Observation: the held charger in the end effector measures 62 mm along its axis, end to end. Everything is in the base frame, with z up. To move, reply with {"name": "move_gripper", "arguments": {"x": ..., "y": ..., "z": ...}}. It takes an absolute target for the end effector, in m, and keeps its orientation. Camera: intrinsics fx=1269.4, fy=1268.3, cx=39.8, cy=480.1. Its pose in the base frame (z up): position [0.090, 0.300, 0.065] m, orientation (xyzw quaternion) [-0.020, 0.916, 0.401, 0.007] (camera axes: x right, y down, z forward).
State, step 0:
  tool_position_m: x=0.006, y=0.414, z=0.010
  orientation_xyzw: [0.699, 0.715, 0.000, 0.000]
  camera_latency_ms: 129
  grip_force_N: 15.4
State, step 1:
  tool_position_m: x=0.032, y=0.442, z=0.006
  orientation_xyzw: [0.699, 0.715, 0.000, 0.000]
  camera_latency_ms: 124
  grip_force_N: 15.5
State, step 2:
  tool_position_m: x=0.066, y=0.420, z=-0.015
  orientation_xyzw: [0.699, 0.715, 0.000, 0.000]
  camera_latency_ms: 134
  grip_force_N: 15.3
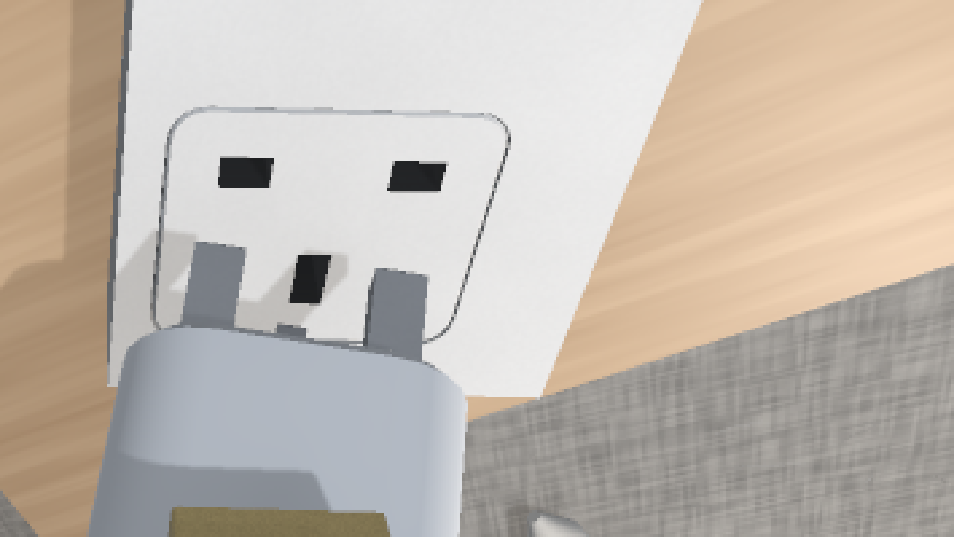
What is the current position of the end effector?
x=0.066, y=0.420, z=-0.015
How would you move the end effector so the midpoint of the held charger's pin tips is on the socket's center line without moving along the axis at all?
{"name": "move_gripper", "arguments": {"x": 0.062, "y": 0.416, "z": -0.015}}
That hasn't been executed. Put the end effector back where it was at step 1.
{"name": "move_gripper", "arguments": {"x": 0.032, "y": 0.442, "z": 0.006}}
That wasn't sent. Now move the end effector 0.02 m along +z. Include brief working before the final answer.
Now at x=0.066, y=0.420, z=-0.015
Move by x=0.000, y=0.000, z=0.020
x: 0.066 + 0.000 = 0.066
y: 0.420 + 0.000 = 0.420
z: -0.015 + 0.020 = 0.005
Answer: {"name": "move_gripper", "arguments": {"x": 0.066, "y": 0.420, "z": 0.005}}
